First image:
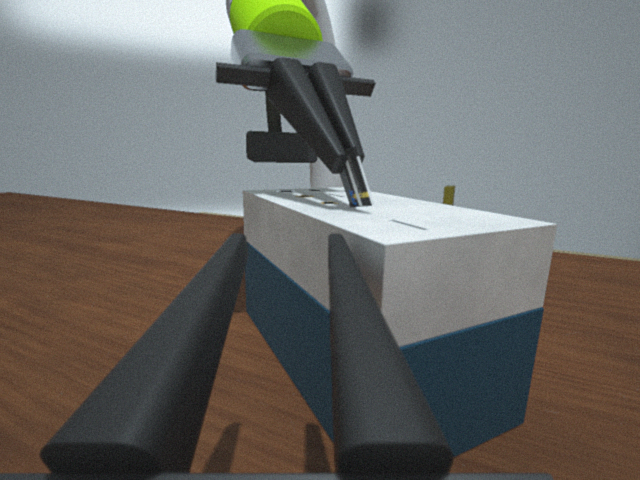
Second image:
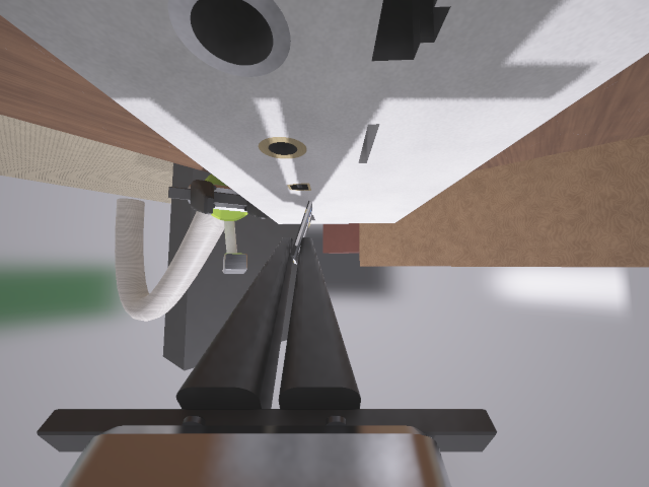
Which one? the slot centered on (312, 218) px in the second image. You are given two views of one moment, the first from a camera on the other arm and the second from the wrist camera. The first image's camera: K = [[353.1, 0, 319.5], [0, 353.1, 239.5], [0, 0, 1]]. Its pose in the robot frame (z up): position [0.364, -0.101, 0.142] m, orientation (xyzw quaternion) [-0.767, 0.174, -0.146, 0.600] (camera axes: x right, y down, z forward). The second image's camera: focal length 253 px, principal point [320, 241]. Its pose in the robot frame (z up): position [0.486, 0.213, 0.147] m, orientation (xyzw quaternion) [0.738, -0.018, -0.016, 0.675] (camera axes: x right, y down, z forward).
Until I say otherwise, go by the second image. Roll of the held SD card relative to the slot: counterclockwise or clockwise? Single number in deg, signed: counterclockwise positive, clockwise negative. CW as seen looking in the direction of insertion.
-3
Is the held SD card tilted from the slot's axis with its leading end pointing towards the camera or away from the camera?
away
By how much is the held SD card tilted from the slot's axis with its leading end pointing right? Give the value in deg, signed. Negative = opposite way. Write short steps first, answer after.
Leading end at [310, 209]
30 mm back along its center line: [294, 256]
If it were straight, that would be at [310, 259]
The difference has a component of 15.4 px left
At about 1.74 px/mm, that's 15.4 / 1.74 = 8.9 mm
Its back end leans asin(8.9 / 30) = 17° that way, so its leading end points right
Answer: 17
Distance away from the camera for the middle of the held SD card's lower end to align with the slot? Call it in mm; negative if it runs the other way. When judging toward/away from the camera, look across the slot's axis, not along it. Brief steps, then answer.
The second image: leading end at [310, 209], slot at [312, 218]
The first image: leading end at [361, 206], slot at [407, 224]
Let g be the gap along the axis, d the offset away from the second image's camera, and s the offset to the right in the second image
s ≈ -1.4 mm
In the second image it looks -5.1 mm out along the axis: 0.98 g + 0.18 d = -5.1
In the first image it looks -25.5 mm across the axis (right is positive): 0.59 d + 0.81 s = -25.5
Solving: g = 2.4 mm, d = -41.3 mm
Answer: 41.3
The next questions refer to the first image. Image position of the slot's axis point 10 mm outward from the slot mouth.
[408, 202]
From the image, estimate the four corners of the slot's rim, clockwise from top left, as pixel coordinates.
[387, 220], [392, 219], [429, 229], [423, 230]
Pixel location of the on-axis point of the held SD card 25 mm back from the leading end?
[347, 163]
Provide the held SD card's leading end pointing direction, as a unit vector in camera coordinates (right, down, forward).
[0.32, 0.93, 0.18]
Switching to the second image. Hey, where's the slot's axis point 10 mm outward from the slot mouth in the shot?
[312, 231]
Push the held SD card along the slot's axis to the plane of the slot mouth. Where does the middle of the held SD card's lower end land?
[310, 205]
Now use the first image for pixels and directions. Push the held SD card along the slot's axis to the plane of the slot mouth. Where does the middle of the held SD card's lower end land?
[361, 210]
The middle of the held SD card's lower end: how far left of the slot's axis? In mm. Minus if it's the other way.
23.1
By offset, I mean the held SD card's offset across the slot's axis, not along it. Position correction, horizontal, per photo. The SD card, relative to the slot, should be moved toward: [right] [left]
Right
